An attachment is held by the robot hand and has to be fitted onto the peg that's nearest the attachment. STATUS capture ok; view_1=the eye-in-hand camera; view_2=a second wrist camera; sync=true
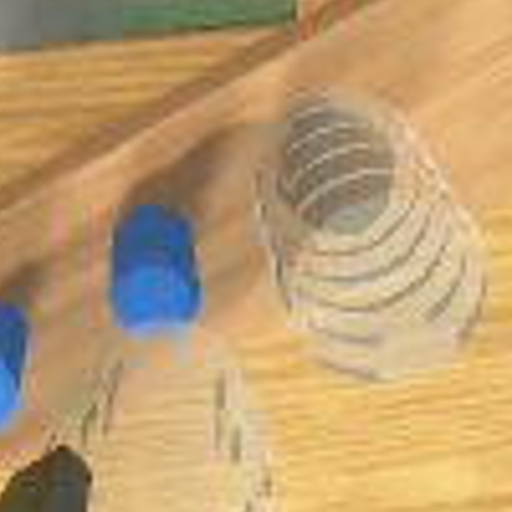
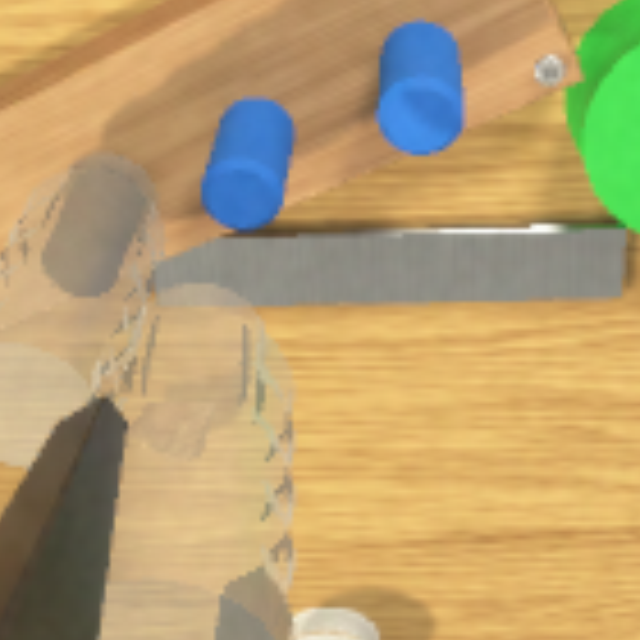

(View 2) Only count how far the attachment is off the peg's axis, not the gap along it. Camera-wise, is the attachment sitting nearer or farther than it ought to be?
farther
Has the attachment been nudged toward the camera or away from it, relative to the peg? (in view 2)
Away from it
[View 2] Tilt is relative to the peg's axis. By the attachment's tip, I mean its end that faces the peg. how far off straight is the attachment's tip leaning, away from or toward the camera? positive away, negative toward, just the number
+6°
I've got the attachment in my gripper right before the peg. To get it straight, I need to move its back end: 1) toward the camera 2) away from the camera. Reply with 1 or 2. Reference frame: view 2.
2
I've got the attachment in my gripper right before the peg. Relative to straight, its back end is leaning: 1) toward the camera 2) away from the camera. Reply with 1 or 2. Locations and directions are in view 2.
1
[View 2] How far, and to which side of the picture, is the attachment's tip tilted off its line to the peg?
4° to the left
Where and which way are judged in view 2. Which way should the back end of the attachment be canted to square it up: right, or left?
It should be canted left.
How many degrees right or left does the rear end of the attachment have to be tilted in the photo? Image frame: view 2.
4° left.
